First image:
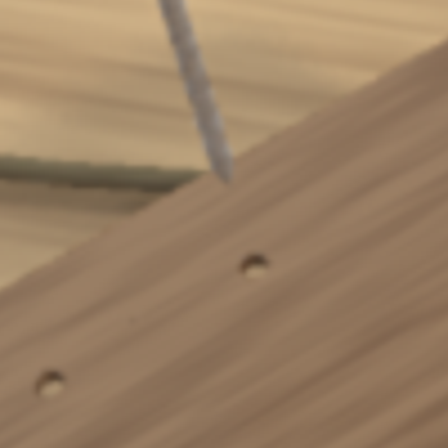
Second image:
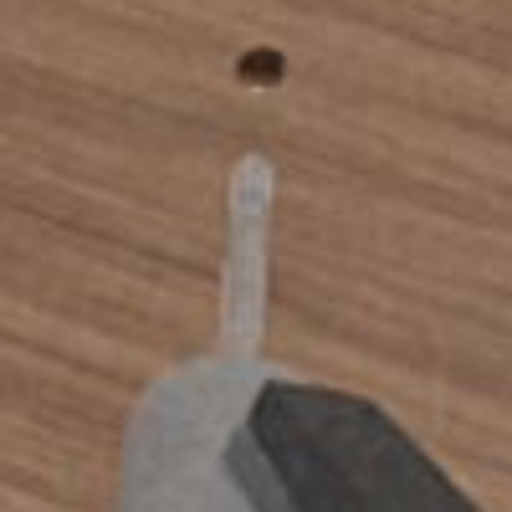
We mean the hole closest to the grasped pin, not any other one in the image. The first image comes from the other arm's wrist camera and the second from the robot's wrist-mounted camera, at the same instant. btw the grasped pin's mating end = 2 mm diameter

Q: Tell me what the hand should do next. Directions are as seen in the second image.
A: It's lined up and straight, so push it straight in.
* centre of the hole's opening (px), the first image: [253, 265]
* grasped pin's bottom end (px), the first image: [228, 184]
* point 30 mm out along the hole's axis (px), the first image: [193, 72]
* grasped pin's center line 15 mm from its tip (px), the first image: [197, 84]
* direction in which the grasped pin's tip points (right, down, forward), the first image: [0.05, 0.53, 0.84]
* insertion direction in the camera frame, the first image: [0.05, 0.53, 0.84]
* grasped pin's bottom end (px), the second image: [254, 154]
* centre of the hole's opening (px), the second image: [261, 69]
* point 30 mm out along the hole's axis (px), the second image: [243, 277]
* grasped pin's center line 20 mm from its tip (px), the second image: [241, 305]
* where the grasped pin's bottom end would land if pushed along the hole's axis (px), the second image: [261, 69]
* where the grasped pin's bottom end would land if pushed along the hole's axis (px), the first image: [253, 265]
